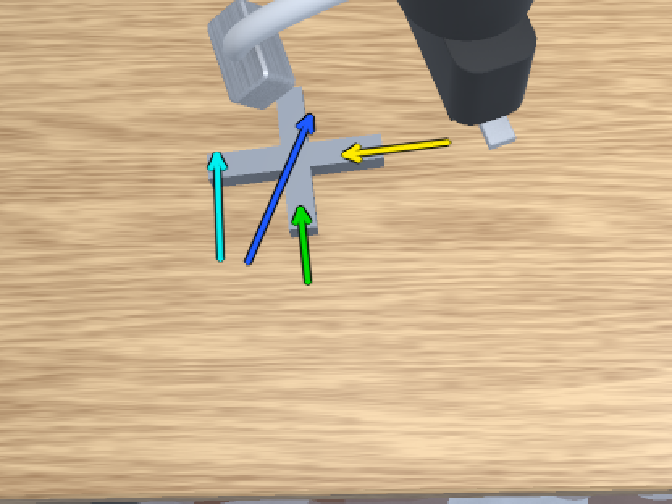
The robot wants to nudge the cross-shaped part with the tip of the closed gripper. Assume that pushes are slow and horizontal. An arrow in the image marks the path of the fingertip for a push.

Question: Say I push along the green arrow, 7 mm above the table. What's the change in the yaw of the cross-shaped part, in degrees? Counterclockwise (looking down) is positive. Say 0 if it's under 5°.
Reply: 0

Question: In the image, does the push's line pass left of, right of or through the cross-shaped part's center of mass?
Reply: Through it

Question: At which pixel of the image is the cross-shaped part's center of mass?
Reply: [296, 160]

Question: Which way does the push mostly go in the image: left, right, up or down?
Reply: up

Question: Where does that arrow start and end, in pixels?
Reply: From [307, 282] to [300, 209]
